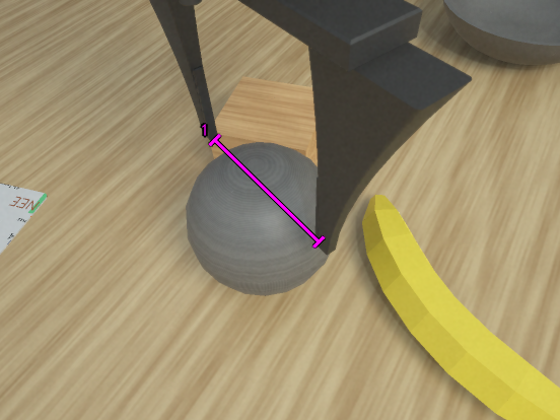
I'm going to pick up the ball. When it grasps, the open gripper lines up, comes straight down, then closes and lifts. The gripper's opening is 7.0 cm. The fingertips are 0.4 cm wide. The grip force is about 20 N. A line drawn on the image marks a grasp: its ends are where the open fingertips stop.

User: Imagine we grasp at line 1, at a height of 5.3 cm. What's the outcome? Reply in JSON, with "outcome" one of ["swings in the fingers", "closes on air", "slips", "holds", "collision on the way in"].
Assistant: {"outcome": "slips"}
